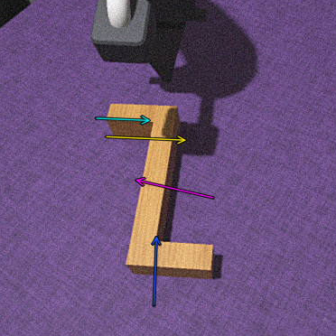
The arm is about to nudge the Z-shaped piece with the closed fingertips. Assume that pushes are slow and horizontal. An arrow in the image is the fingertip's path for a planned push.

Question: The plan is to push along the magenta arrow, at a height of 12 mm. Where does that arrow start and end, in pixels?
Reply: From (213, 197) to (136, 180)

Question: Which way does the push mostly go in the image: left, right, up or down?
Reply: left

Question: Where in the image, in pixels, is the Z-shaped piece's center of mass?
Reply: (157, 184)

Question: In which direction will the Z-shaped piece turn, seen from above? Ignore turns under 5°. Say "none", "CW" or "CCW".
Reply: none
